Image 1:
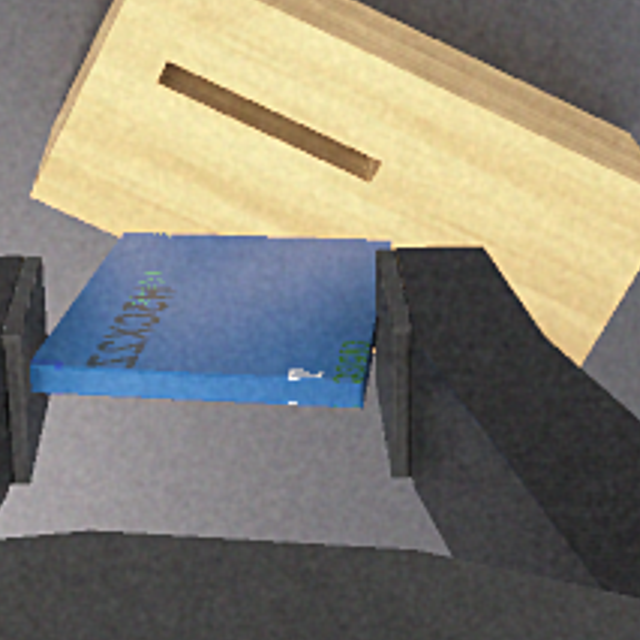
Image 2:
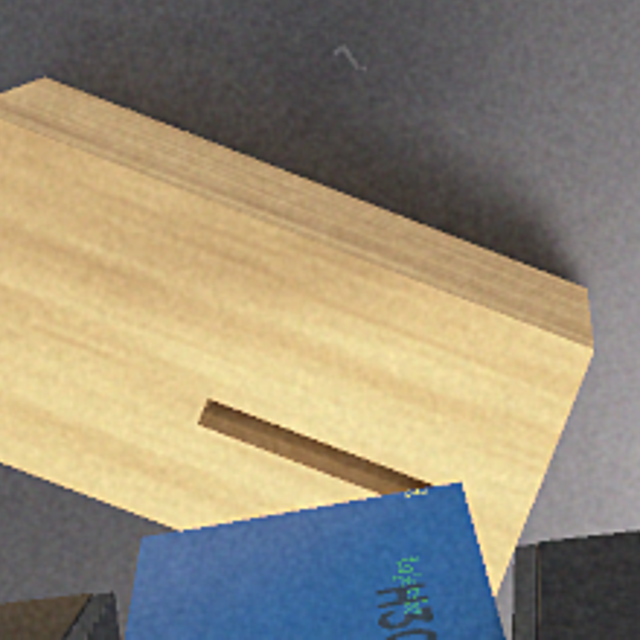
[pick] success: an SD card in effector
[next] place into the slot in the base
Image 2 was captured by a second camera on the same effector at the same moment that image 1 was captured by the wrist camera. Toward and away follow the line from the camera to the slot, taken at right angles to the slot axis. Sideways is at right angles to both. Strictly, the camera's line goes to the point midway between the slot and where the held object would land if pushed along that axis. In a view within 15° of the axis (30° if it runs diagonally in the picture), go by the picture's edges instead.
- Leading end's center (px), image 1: (256, 246)
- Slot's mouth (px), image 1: (269, 122)
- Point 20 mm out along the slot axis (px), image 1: (275, 191)
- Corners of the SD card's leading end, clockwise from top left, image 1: (124, 231), (392, 239), (392, 262), (125, 253)
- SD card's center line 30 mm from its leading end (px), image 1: (197, 376)
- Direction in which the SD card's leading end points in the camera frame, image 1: [0.17, -0.22, 0.96]
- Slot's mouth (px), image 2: (328, 459)
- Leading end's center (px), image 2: (306, 521)
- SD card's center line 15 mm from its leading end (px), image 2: (311, 619)
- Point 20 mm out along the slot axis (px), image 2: (295, 549)
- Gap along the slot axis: 24.0 mm
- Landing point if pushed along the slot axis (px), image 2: (344, 417)
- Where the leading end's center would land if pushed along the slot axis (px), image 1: (253, 157)

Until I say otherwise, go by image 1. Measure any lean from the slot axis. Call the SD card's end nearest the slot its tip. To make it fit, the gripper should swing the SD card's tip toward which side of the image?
Left

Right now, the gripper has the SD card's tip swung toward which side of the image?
Right

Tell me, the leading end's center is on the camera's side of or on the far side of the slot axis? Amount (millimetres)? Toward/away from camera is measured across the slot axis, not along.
Far side, 3.6 mm

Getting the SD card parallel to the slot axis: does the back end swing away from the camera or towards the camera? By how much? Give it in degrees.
Away, 4.7°

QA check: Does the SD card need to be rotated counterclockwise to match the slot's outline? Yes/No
No

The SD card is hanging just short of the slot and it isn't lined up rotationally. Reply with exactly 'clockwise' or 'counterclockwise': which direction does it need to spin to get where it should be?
clockwise
